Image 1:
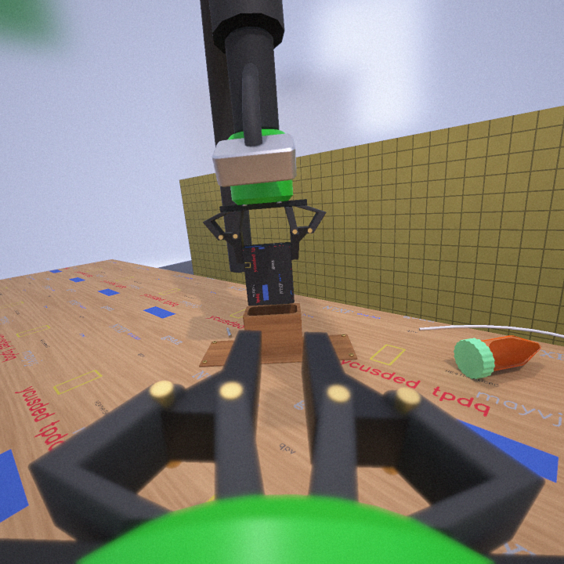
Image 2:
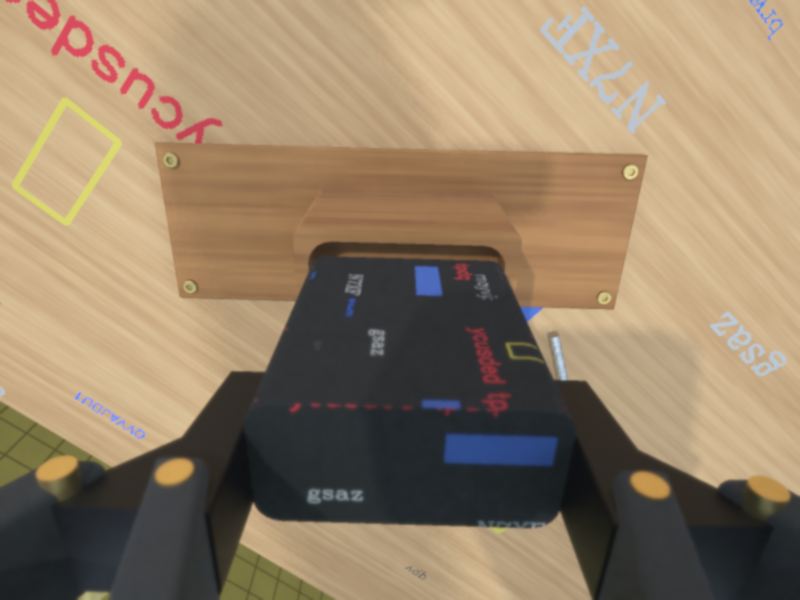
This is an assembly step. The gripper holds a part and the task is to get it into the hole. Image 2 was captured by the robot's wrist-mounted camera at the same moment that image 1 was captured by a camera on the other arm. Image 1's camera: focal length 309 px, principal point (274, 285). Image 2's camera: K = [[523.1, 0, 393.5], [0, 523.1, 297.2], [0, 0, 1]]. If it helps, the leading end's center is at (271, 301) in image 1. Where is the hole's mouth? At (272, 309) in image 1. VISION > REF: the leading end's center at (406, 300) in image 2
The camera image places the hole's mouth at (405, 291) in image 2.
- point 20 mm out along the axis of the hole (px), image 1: (270, 292)
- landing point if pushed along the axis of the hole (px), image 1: (272, 310)
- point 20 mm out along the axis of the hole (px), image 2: (406, 323)
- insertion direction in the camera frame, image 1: [0.08, 0.96, 0.27]
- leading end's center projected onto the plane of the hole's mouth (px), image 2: (405, 284)
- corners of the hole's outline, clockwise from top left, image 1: (249, 306), (296, 304), (297, 313), (246, 316)
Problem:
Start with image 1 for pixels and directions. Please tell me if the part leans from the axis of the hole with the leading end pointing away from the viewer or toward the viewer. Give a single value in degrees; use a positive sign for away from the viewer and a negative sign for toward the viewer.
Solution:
-0.4
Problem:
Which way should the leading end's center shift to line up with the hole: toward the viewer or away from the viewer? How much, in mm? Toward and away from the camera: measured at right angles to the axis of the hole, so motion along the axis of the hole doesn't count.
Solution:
2.2 mm away
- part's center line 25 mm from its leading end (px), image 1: (269, 279)
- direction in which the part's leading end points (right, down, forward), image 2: [0.02, -0.42, 0.91]
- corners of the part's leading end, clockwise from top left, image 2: (309, 255), (506, 260), (496, 342), (313, 337)
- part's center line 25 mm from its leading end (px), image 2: (406, 348)
